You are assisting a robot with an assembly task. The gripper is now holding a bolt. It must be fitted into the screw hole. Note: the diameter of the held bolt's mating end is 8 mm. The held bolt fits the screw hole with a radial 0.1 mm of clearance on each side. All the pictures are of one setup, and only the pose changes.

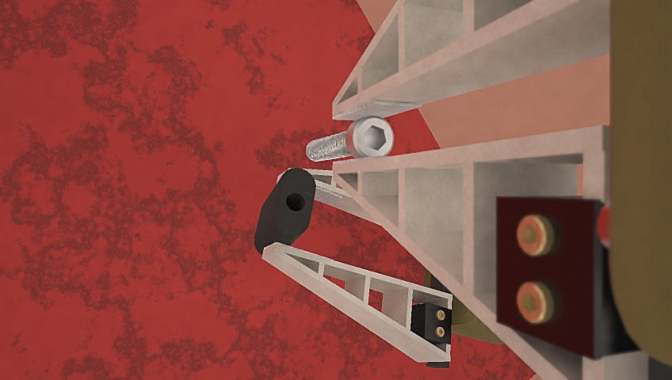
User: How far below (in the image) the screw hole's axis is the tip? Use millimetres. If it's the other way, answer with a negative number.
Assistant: -9.2
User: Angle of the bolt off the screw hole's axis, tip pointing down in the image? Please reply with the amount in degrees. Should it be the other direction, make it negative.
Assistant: -21
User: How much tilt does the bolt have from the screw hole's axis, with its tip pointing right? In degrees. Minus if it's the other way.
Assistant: -1
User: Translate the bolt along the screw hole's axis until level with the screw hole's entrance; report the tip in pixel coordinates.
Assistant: (293, 181)
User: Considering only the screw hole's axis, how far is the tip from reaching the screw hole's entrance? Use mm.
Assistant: 30.6 mm

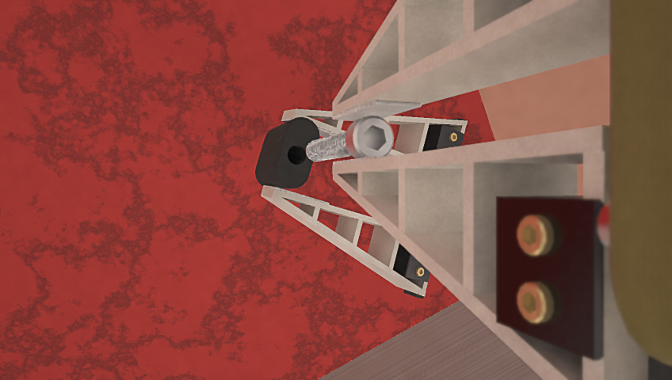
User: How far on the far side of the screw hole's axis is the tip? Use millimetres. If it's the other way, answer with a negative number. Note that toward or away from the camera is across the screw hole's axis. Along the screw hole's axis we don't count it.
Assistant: 0.0
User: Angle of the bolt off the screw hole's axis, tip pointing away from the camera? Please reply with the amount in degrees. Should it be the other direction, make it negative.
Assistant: 0
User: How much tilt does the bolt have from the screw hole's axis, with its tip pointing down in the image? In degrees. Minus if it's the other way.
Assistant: 0
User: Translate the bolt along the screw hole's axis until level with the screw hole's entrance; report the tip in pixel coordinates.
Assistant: (296, 155)
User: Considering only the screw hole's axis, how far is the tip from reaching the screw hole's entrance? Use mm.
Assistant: 25.3 mm

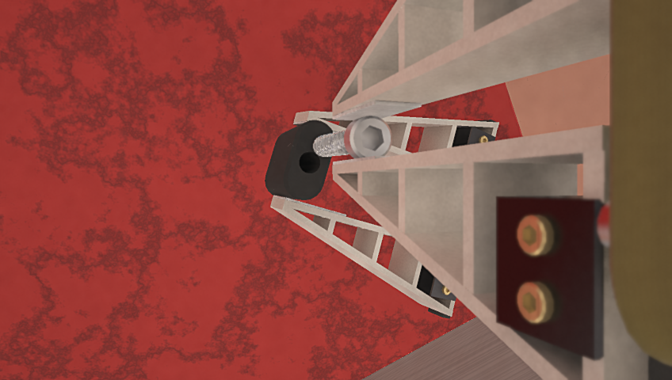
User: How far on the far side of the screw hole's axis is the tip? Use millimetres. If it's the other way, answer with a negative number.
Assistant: 5.9
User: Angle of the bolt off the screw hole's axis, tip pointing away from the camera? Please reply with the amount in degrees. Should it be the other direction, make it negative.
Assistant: 2
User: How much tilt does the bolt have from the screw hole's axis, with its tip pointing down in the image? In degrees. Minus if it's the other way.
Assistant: -2
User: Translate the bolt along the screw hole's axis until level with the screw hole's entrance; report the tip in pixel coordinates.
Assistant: (321, 146)
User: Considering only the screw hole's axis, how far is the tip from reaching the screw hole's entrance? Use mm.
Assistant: 1.9 mm

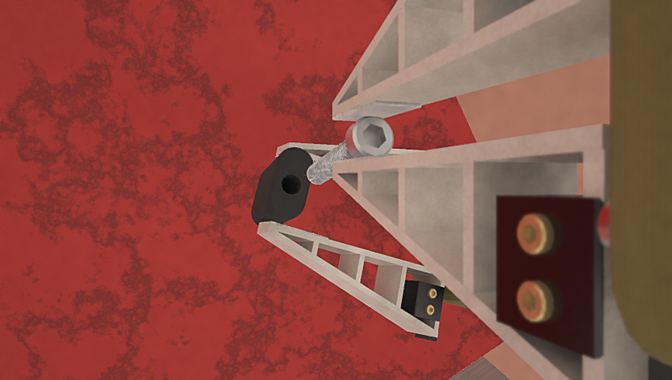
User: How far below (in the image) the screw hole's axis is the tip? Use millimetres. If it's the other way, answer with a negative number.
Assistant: 0.0
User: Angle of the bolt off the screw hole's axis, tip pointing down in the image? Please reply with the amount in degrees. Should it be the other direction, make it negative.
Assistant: 0
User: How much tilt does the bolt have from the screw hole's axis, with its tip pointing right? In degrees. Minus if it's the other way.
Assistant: 0
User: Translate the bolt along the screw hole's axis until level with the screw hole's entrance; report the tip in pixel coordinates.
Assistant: (300, 185)
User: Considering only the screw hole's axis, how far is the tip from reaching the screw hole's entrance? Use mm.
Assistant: 22.2 mm

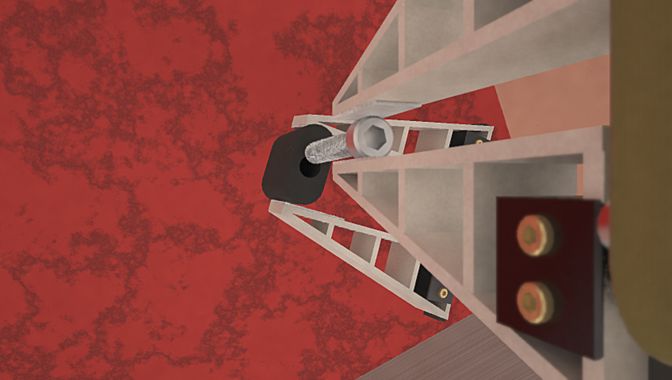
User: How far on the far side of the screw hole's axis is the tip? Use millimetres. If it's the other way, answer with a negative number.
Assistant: 2.6
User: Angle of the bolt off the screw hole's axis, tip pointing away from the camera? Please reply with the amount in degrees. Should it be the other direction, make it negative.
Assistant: -1
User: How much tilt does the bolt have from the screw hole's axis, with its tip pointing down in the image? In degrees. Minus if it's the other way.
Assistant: 1
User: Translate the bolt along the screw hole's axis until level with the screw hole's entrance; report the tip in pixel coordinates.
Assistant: (314, 153)
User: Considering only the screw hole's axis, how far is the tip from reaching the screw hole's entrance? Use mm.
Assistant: 0.2 mm

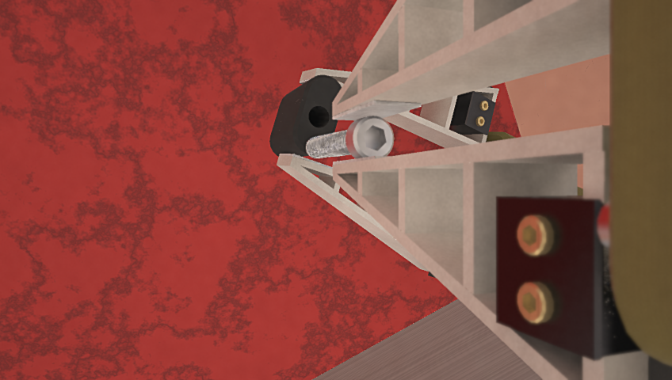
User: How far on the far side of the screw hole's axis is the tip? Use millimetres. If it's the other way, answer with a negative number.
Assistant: -5.4
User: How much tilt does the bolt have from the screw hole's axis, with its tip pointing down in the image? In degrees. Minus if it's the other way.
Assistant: -1
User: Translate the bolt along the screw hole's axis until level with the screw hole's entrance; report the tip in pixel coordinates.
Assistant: (314, 148)
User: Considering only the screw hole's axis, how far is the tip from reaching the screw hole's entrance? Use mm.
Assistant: 1.5 mm

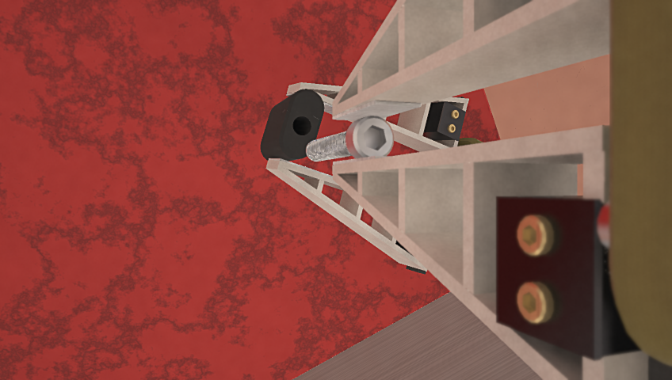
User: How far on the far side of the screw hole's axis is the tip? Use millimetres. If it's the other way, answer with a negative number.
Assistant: -7.0
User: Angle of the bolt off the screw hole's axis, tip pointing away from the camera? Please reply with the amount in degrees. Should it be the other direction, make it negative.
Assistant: 0
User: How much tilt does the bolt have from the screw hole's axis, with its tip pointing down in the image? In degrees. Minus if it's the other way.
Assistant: 0
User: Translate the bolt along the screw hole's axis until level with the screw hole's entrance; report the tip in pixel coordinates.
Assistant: (294, 155)
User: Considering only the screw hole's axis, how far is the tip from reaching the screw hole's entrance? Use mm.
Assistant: 28.4 mm

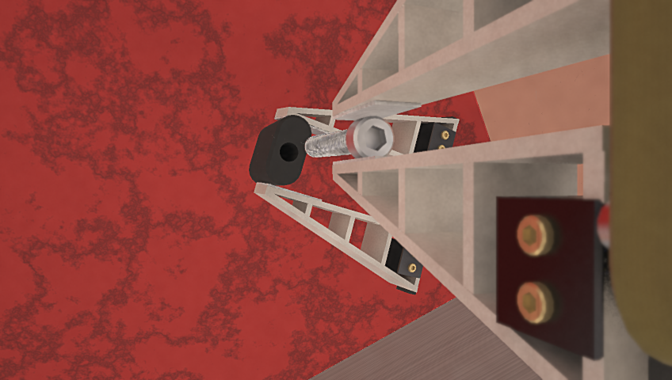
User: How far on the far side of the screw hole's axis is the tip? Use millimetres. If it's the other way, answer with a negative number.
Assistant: 1.7
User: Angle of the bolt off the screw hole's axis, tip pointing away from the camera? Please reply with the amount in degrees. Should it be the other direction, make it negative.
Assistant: 0
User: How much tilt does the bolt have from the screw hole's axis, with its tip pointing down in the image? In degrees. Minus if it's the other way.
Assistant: -2
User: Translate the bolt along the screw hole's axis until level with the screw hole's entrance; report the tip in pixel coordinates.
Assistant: (293, 152)
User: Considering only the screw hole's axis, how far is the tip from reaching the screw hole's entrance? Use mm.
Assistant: 29.8 mm
